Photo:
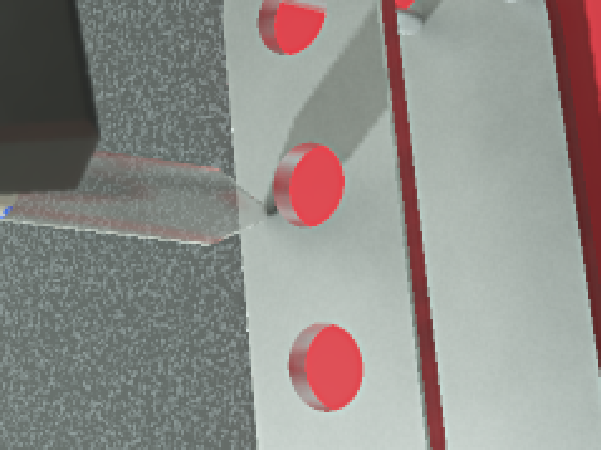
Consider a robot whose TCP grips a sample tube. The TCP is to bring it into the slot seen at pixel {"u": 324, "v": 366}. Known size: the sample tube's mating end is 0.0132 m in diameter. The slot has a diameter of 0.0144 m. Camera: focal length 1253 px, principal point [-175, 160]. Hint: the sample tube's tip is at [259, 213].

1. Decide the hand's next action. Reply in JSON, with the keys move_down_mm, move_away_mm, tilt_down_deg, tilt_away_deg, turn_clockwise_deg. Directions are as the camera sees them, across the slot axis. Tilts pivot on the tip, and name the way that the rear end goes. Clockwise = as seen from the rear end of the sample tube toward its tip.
{"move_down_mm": 24.7, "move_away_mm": -14.2, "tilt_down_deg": 1, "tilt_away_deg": -4, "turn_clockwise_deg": 0}
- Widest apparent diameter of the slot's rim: 90 px
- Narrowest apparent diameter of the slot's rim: 74 px
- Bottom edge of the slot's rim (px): [321, 411]
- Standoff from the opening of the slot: 1 mm
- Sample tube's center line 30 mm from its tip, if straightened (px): [132, 196]
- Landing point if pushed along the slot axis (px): [264, 214]
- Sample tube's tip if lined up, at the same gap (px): [319, 366]
